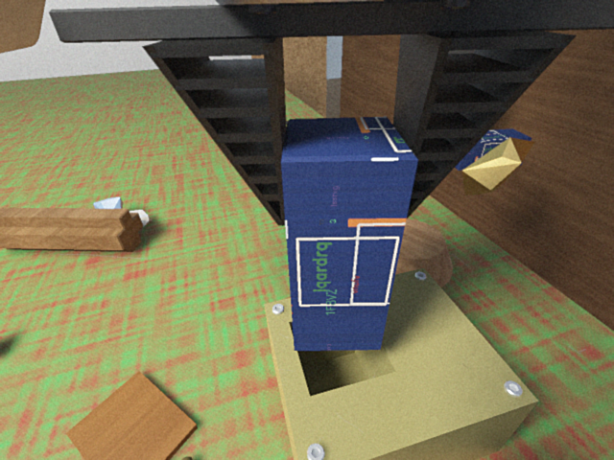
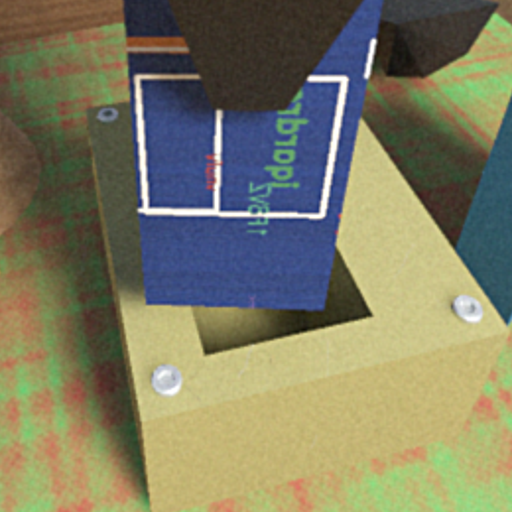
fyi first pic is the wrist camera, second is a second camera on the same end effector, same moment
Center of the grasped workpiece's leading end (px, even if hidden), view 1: (333, 317)
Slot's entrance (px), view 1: (338, 344)
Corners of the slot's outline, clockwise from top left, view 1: (288, 322), (360, 304), (395, 371), (309, 396)
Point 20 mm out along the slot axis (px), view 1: (339, 311)
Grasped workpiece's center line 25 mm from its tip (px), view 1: (336, 271)
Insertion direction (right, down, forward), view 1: [0.03, 0.82, 0.58]
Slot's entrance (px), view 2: (261, 262)
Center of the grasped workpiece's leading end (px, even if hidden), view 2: (231, 239)
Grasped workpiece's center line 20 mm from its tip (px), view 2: (234, 165)
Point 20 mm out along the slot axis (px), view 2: (267, 195)
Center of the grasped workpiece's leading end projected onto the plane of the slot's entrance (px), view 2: (230, 267)
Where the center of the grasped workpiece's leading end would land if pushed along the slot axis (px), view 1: (333, 331)
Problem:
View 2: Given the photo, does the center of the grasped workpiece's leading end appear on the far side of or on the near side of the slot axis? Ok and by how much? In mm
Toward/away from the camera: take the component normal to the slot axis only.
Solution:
2.1 mm to the near side
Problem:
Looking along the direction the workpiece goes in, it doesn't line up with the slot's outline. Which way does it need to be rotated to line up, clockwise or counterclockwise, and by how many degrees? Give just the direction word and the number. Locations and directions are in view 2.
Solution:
counterclockwise 15
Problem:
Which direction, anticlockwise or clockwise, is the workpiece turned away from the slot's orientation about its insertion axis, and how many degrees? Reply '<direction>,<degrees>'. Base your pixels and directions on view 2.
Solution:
clockwise,15
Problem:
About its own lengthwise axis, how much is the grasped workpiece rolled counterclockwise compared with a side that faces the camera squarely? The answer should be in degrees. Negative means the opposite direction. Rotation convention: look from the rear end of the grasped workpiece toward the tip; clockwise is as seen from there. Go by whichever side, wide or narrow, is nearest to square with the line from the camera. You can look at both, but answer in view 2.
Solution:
4
